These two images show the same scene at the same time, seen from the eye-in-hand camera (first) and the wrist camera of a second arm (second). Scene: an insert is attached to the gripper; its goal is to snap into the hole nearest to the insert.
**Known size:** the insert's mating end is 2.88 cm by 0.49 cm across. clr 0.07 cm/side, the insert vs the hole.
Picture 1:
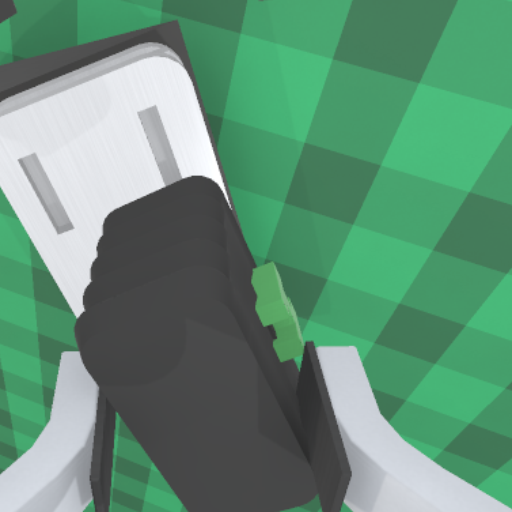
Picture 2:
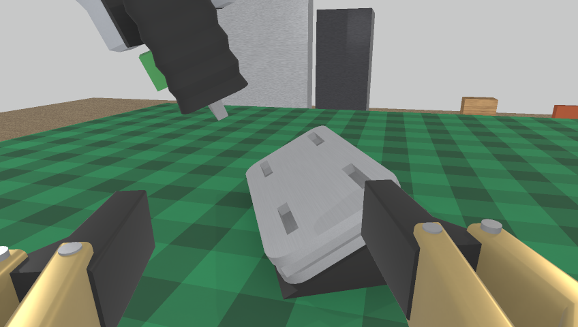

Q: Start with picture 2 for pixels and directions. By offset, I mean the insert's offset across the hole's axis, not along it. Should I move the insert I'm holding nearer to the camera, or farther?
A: I should move it nearer.

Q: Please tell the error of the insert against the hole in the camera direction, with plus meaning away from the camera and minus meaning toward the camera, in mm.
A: +7.5 mm

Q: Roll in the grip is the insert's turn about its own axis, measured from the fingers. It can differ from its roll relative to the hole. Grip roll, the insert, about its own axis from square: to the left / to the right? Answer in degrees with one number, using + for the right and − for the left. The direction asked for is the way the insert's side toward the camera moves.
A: 25

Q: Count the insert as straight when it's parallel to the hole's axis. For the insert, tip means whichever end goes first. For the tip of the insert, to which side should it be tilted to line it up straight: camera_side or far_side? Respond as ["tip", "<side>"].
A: ["tip", "camera_side"]

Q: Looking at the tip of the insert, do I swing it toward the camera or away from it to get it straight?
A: Toward

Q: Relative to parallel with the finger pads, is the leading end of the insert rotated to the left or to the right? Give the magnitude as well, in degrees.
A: Left, 2 deg

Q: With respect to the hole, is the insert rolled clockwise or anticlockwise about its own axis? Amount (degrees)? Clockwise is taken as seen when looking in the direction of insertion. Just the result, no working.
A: Anticlockwise, 7 deg

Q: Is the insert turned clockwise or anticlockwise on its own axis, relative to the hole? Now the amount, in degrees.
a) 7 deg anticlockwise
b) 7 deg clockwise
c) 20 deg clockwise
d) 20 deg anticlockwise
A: a

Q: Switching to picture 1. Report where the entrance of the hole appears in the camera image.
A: [162, 151]

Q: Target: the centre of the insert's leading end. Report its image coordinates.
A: [203, 272]

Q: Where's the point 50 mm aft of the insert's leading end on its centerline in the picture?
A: [208, 410]

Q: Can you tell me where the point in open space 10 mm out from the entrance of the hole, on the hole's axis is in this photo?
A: [166, 163]

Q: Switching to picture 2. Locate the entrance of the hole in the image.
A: [286, 217]

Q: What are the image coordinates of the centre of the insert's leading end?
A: [218, 111]

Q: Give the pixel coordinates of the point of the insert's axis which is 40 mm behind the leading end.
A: [175, 25]

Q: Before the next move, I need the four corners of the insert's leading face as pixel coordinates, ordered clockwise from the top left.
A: [209, 107], [217, 103], [228, 116], [218, 120]

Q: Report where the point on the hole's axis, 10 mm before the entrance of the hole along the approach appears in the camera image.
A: [277, 202]

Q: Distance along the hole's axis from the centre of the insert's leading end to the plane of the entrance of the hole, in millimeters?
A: 61.9 mm

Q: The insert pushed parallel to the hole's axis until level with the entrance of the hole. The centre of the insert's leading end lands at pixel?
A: [283, 211]

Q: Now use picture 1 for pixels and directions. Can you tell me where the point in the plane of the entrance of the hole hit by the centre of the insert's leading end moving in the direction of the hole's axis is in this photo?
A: [171, 170]
